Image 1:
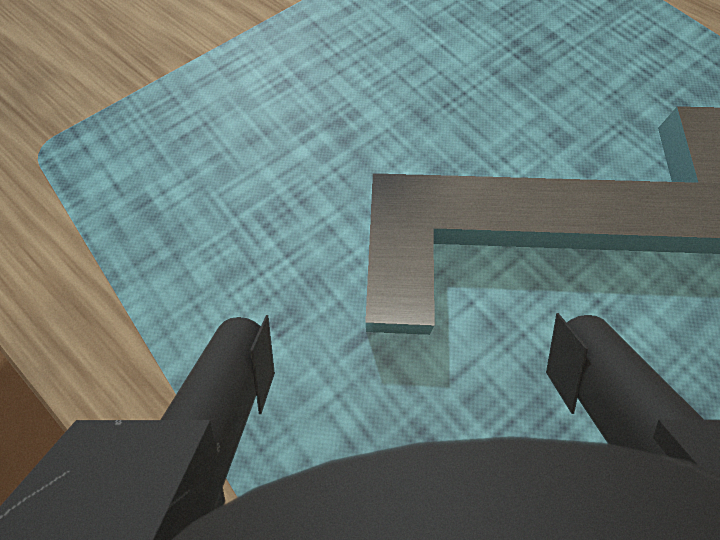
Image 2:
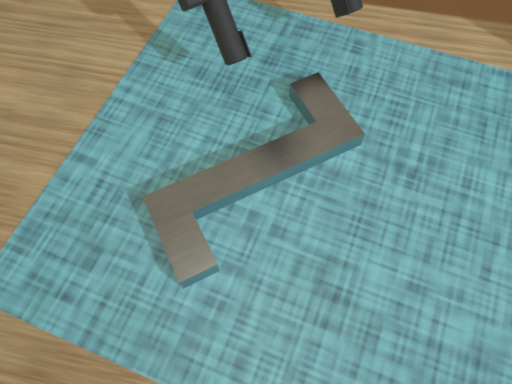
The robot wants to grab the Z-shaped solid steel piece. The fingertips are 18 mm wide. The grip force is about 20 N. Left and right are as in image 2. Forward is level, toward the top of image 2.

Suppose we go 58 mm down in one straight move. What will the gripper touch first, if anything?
The table
